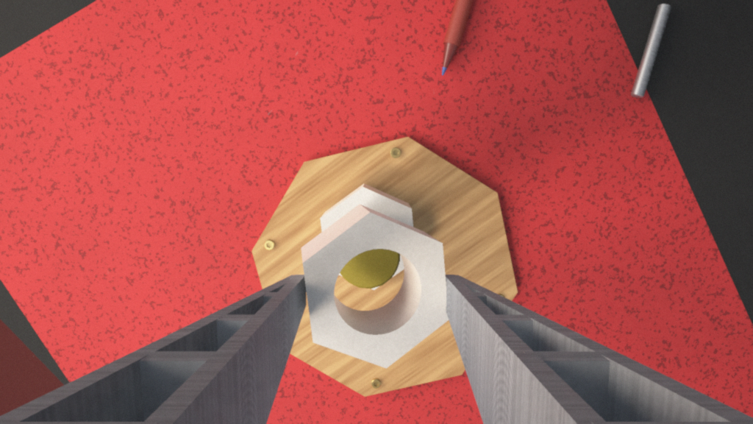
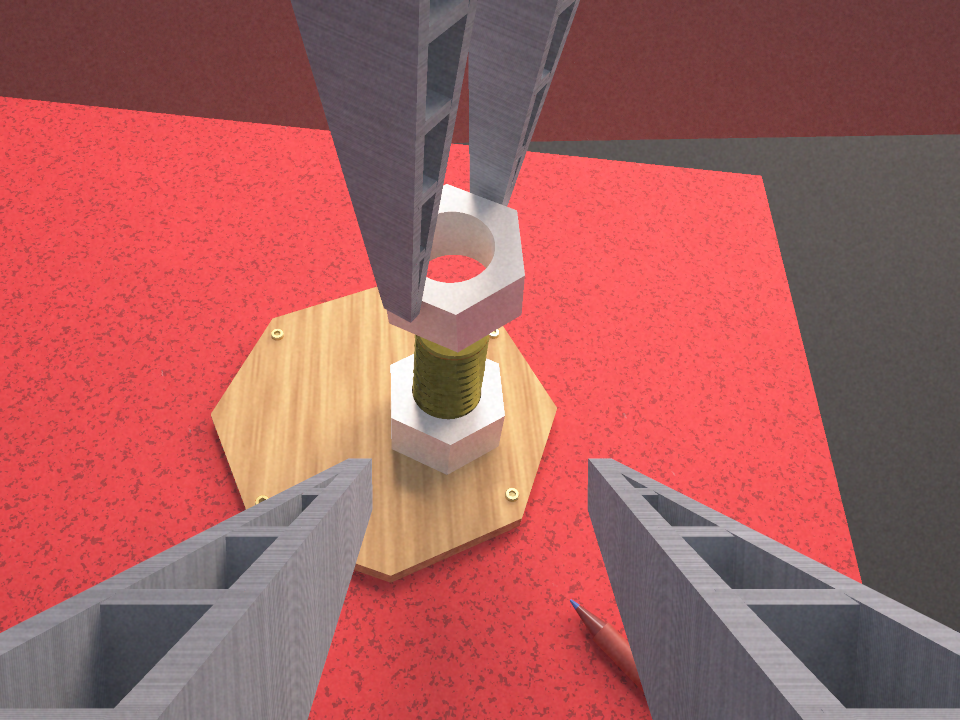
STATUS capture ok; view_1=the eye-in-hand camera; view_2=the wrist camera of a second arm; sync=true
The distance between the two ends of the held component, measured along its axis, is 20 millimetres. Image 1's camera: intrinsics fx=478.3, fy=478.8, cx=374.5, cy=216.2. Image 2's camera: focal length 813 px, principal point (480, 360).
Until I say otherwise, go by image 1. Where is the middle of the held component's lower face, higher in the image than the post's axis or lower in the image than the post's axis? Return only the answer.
lower
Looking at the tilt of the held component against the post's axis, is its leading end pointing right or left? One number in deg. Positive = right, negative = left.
-10
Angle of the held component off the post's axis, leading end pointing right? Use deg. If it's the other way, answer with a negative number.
-10
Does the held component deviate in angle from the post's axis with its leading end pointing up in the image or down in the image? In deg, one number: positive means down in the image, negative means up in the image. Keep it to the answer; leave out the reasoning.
0
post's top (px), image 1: (367, 257)
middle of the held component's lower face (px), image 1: (366, 273)
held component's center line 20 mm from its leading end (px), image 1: (378, 291)
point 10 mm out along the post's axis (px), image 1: (366, 263)
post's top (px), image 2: (452, 328)
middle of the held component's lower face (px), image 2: (453, 287)
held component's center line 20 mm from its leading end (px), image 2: (451, 247)
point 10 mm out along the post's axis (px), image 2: (454, 307)
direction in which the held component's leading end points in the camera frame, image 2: [0.00, 0.48, 0.88]
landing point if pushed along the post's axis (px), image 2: (449, 327)
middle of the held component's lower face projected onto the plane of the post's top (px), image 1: (367, 260)
